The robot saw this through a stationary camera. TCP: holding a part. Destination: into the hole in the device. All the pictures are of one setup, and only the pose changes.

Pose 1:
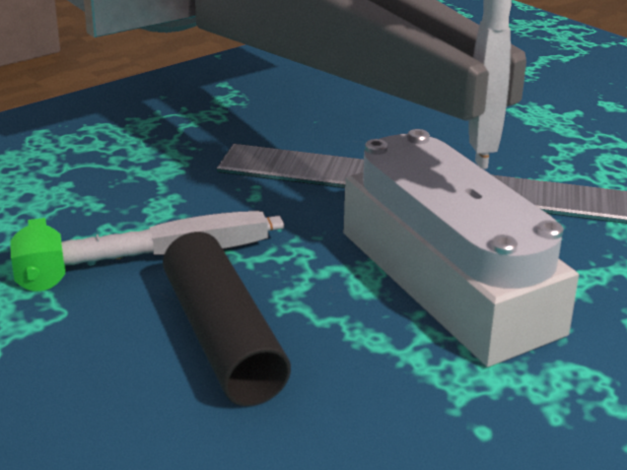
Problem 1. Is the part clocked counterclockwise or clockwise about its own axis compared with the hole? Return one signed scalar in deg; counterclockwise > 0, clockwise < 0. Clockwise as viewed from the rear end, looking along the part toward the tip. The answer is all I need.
-18

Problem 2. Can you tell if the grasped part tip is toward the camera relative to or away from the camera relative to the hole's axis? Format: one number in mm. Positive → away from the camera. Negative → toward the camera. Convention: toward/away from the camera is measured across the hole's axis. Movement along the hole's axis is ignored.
-2.9

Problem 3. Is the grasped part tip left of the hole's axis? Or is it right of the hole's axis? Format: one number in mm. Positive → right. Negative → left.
1.2

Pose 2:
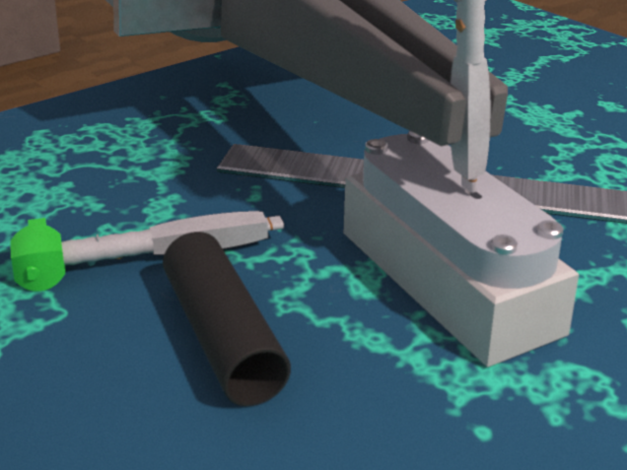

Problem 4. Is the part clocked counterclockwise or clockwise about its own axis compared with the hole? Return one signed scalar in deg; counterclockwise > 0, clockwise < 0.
0

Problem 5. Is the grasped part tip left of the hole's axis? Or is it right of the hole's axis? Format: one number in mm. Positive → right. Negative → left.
-1.3

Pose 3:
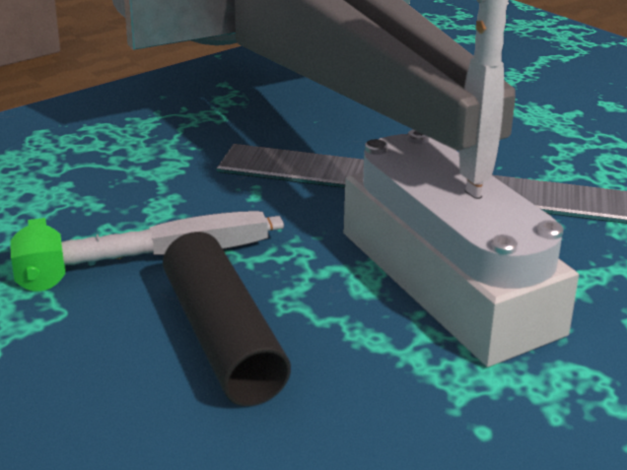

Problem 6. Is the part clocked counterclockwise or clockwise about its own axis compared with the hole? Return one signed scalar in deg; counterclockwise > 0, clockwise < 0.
0

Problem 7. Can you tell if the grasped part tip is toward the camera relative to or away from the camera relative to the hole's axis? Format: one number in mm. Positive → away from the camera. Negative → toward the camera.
0.0

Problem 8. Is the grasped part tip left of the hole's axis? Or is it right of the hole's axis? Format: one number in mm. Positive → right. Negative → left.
0.0

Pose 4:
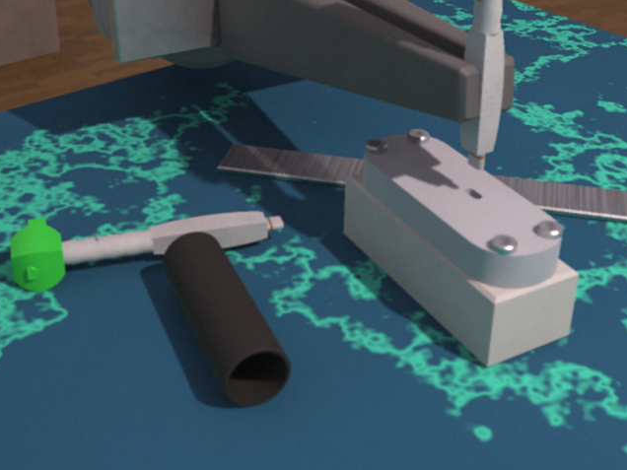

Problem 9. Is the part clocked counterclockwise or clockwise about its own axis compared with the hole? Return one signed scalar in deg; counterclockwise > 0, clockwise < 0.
3

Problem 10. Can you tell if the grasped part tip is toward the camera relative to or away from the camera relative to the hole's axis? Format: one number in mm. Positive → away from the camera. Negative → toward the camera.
-0.1

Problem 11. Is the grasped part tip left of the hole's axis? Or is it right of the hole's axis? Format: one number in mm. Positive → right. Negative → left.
-0.1
